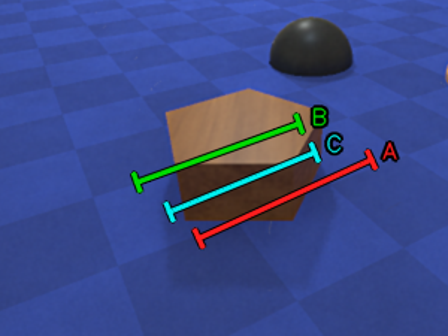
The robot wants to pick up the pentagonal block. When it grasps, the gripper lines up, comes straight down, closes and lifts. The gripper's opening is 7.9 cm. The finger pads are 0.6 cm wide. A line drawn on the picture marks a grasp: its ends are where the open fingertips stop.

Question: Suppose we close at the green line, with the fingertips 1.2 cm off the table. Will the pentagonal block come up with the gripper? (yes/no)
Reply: yes
